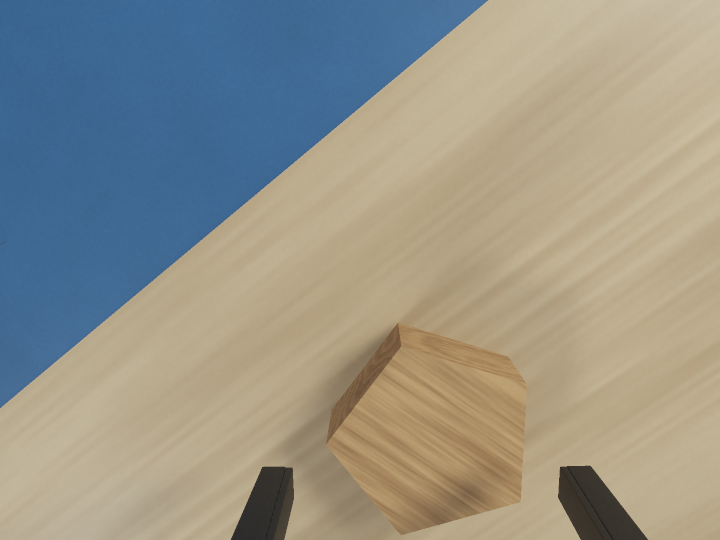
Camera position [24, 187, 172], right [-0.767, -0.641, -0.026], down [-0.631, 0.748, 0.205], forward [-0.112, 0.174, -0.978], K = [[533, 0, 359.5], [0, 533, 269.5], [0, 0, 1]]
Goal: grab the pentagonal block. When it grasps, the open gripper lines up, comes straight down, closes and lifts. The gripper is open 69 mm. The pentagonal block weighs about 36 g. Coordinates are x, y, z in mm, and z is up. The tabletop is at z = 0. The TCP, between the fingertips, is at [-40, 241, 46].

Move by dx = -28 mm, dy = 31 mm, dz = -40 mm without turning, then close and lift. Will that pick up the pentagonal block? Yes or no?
No
